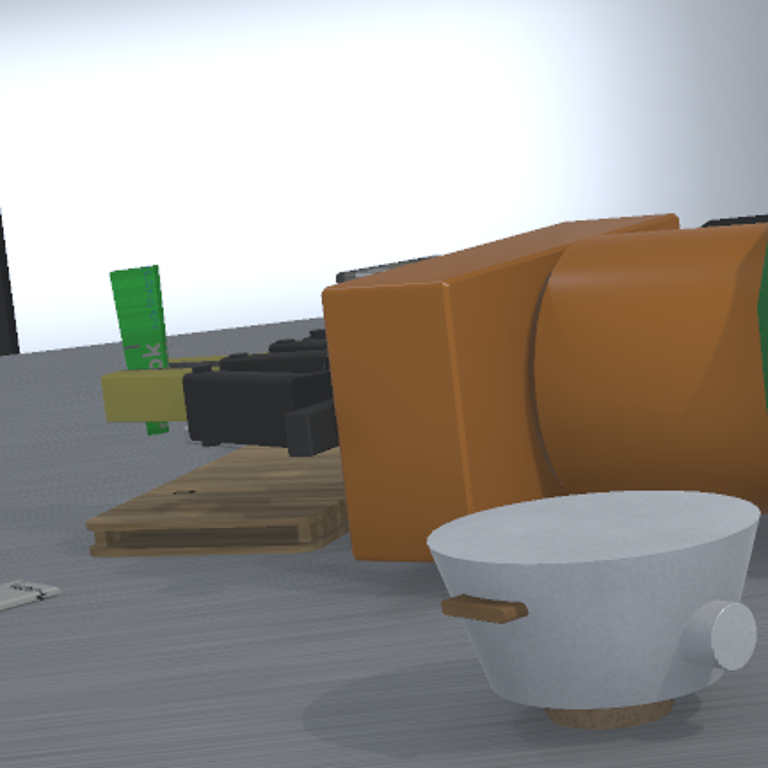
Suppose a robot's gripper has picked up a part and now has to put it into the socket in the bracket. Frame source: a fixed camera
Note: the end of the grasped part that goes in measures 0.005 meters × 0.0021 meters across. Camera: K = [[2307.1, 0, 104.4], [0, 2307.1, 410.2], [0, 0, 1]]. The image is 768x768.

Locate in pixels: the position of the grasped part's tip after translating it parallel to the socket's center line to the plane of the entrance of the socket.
(166, 497)

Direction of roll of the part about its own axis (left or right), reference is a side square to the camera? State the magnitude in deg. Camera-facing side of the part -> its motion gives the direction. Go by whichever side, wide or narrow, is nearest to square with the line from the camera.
Can't tell exactly from this view: probably between 24 deg left and 16 deg right. I'd look again from closer, or from another side.

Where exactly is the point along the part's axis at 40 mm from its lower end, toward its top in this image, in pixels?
(134, 272)

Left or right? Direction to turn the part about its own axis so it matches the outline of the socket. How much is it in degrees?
Hard to tell from this view: somewhere between 43 deg left and 2 deg left. I'd look again from closer, or from another side.

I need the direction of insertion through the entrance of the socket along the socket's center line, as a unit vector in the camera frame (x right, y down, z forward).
[0.13, 0.98, 0.14]

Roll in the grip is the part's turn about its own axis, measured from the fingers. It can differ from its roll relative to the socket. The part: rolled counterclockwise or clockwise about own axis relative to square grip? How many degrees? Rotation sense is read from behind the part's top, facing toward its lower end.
Unclear from this view: probably between 7 deg clockwise and 33 deg counterclockwise. A closer look or another angle would help.

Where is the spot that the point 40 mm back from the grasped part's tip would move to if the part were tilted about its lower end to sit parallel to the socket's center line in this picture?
(137, 272)

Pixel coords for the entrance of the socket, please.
(184, 492)

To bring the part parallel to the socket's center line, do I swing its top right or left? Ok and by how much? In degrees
right, 1 deg

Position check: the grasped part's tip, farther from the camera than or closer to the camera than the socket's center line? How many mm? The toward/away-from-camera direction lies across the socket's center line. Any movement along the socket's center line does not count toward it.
Hard to tell from this view: somewhere between 7 mm closer and 4 mm farther. I'd look again from closer, or from another side.

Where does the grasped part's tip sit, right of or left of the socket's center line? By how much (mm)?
left, 5 mm

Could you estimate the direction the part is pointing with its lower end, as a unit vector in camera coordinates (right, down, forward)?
[0.15, 0.98, 0.11]

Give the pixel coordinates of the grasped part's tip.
(158, 433)
